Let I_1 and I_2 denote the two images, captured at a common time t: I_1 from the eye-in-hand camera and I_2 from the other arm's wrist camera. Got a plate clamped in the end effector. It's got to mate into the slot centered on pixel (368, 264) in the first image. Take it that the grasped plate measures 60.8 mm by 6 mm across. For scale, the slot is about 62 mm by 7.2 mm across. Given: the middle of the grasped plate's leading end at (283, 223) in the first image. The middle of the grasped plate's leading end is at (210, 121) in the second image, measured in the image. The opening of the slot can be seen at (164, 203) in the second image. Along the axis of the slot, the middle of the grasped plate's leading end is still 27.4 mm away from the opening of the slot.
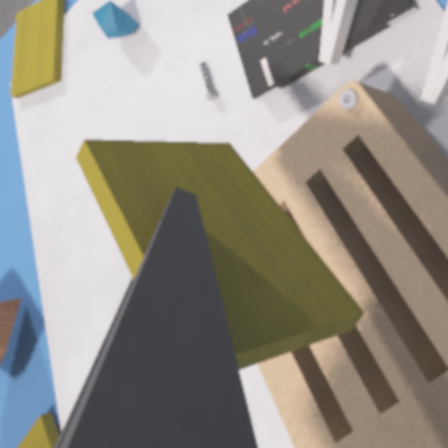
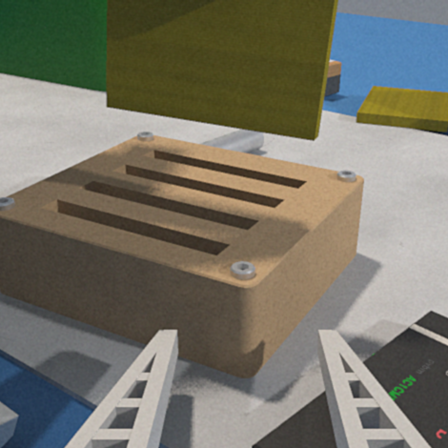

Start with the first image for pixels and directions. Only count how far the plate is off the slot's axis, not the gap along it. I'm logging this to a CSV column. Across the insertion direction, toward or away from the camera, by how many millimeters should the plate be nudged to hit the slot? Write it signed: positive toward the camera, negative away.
9.1

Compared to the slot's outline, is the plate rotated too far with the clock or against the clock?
against

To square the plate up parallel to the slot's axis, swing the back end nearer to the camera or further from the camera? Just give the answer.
nearer

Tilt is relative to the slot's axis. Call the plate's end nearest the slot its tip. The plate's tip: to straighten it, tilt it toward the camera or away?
Away, by 8°.

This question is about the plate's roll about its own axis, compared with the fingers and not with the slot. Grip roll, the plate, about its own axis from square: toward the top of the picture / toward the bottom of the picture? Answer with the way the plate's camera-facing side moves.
down
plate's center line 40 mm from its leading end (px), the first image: (163, 237)
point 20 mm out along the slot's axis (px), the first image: (333, 270)
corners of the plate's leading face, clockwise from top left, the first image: (230, 142), (365, 312), (352, 330), (222, 157)
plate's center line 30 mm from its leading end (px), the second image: (218, 6)
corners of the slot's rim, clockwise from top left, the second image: (78, 188), (93, 180), (259, 220), (247, 230)
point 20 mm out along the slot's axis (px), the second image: (160, 140)
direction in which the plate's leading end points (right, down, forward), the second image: [-0.10, 0.90, 0.42]
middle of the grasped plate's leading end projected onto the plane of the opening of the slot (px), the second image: (211, 211)
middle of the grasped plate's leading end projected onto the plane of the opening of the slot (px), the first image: (333, 221)

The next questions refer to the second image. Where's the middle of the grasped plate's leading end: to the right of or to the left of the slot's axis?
right

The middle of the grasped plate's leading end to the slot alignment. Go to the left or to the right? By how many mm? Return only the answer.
left, 14.2 mm
